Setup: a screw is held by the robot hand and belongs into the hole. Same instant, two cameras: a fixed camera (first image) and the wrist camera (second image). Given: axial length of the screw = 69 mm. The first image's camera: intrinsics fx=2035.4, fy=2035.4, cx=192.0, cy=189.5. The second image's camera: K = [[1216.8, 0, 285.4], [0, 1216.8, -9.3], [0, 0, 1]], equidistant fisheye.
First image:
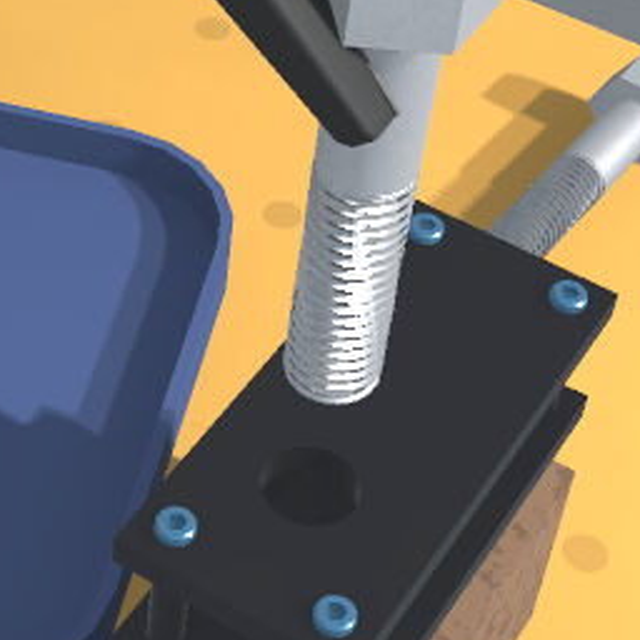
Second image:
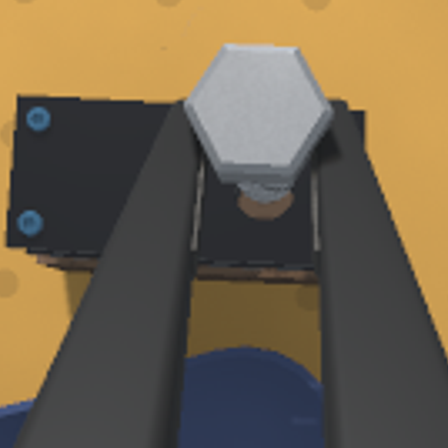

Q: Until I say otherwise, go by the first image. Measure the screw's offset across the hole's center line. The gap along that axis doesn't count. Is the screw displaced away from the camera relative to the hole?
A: No
